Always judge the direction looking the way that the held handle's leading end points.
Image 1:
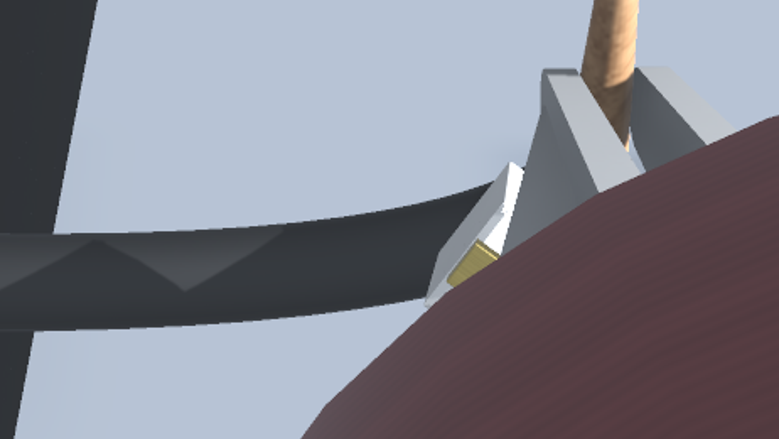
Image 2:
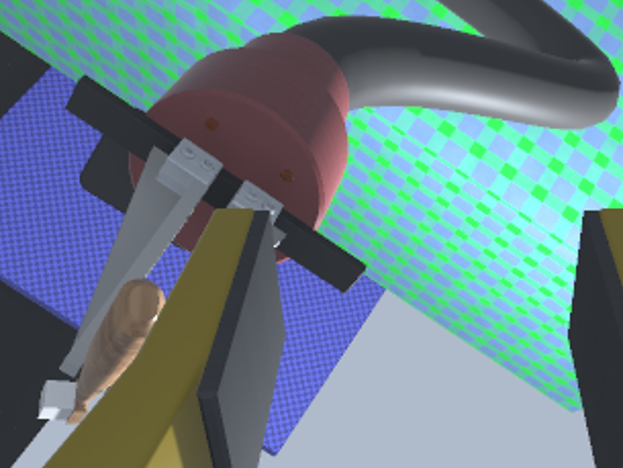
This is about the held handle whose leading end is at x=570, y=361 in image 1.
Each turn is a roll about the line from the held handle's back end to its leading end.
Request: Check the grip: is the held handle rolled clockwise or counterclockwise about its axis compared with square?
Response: Clockwise
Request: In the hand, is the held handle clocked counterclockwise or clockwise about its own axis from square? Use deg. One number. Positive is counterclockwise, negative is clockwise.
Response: -27
